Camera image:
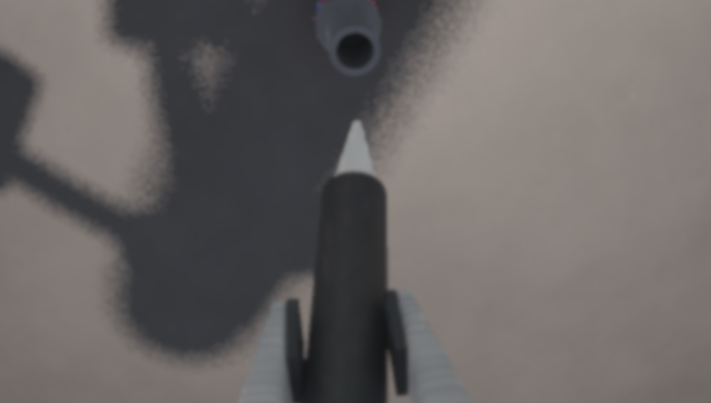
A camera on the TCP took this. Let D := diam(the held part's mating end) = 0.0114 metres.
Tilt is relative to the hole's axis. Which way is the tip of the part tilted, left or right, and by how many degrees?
Right, 8 degrees
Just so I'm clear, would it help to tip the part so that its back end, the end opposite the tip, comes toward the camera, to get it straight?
Yes
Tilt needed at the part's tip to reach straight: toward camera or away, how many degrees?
Away, 13°
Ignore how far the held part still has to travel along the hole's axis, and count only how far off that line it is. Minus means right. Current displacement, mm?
4 mm
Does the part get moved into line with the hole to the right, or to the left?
right
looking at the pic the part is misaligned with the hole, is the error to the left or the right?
to the left
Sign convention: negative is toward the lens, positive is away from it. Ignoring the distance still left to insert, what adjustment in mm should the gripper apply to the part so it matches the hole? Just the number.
-7
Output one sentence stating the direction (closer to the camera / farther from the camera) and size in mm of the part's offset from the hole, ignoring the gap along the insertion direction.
The part is 7 mm farther from the camera.
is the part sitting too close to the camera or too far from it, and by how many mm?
too far from the camera, 7 mm
